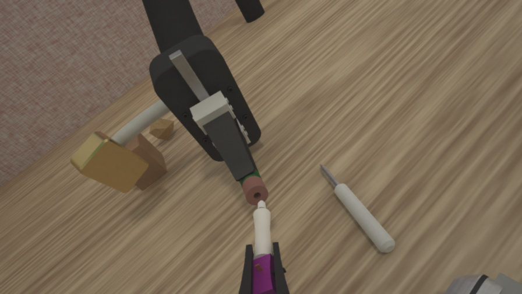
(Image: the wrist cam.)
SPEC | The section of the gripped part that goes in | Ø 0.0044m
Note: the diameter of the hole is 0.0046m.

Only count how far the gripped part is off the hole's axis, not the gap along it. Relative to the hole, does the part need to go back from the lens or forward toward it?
Back from the lens, 2.7 mm.
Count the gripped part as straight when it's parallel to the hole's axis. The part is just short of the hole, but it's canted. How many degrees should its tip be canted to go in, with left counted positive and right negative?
+14°
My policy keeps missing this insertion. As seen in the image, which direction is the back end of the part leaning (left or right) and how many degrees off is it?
Left, 14 degrees
